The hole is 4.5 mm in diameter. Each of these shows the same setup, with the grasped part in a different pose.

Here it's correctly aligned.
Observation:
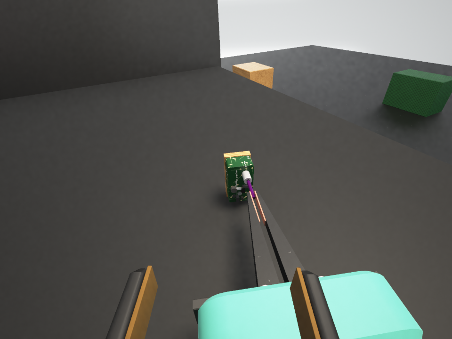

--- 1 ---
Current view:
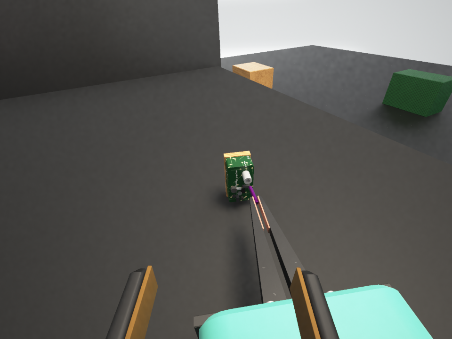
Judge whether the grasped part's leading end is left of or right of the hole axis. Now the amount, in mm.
0 mm
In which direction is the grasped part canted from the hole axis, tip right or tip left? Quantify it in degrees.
Left, 3 degrees
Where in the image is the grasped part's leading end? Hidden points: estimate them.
(250, 187)
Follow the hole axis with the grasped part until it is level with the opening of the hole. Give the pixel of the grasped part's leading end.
(248, 181)
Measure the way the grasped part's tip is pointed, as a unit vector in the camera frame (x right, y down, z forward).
[-0.16, -0.50, 0.85]
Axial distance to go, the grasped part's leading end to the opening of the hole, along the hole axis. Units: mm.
11 mm

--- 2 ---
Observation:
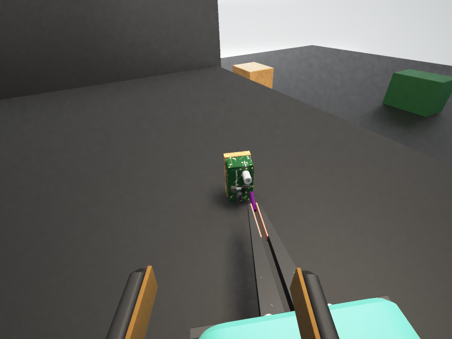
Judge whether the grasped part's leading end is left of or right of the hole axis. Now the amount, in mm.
Left, 1 mm
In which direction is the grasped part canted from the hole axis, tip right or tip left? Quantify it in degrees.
Right, 4 degrees
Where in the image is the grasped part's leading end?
(251, 192)
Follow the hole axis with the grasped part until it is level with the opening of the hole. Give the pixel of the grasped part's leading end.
(248, 183)
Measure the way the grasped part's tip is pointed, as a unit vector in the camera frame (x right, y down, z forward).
[-0.04, -0.57, 0.82]
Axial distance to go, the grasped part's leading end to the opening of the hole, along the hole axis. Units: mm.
15 mm

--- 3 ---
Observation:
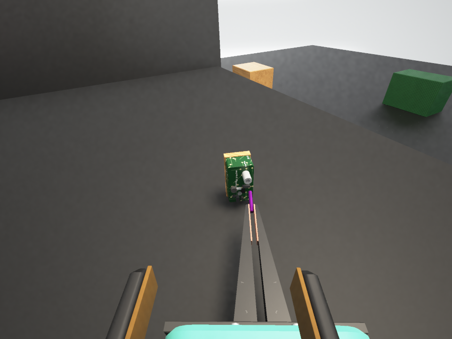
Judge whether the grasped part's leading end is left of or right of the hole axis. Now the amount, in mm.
Left, 2 mm
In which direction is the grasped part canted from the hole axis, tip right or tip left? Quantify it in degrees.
Right, 9 degrees
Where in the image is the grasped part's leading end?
(250, 191)
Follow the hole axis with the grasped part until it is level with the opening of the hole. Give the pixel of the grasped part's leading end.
(246, 182)
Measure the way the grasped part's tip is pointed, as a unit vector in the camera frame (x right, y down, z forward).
[0.02, -0.65, 0.76]
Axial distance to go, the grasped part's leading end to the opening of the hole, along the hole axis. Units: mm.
16 mm

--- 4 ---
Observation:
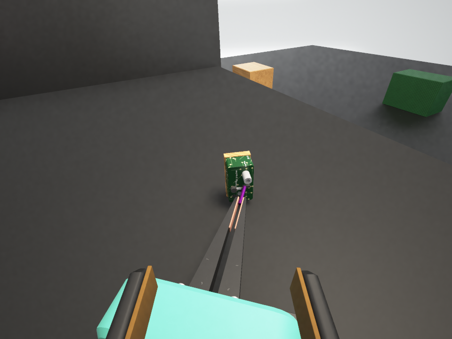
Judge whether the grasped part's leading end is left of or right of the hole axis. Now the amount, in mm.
Left, 5 mm
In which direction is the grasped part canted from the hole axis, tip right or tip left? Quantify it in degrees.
Right, 21 degrees
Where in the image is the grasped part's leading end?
(244, 186)
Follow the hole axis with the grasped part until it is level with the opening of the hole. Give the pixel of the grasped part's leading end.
(243, 184)
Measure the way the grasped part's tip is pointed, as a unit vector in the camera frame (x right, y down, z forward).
[0.25, -0.59, 0.77]
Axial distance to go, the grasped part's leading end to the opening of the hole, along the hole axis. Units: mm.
4 mm

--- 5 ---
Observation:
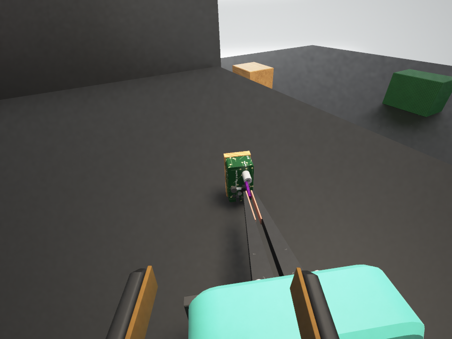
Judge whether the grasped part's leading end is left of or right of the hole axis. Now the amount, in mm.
Left, 3 mm
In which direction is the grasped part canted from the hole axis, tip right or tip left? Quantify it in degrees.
Right, 2 degrees
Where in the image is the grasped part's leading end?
(246, 182)
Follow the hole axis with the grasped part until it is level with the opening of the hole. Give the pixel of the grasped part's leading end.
(245, 181)
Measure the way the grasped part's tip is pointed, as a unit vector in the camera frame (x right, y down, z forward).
[-0.06, -0.49, 0.87]
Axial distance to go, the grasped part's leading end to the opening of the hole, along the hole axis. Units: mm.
3 mm

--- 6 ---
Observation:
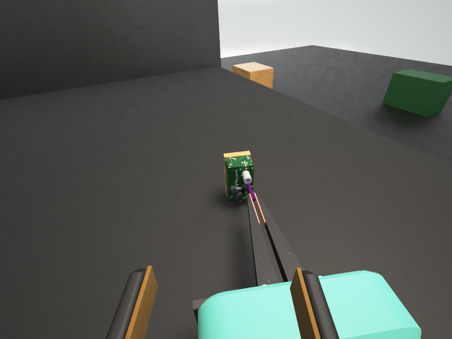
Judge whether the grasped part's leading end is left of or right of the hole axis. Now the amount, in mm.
Left, 1 mm
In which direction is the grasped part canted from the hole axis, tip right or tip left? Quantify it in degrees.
Left, 1 degree
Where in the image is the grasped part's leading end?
(248, 184)
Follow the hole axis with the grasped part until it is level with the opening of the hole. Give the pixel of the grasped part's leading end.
(247, 184)
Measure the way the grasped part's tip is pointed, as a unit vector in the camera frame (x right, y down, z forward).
[-0.13, -0.53, 0.84]
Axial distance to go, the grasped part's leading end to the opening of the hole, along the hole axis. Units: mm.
1 mm

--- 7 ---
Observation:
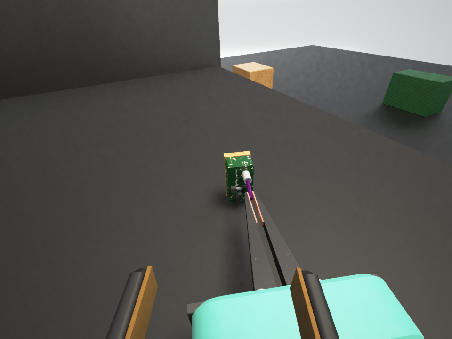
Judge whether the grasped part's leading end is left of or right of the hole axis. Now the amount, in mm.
0 mm
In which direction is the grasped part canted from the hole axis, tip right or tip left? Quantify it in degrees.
Right, 6 degrees
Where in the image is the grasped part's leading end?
(247, 181)
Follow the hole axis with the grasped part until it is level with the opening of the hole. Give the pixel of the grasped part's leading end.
(247, 179)
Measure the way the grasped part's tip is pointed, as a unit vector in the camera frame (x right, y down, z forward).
[-0.04, -0.61, 0.79]
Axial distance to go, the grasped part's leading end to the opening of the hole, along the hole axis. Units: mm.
4 mm
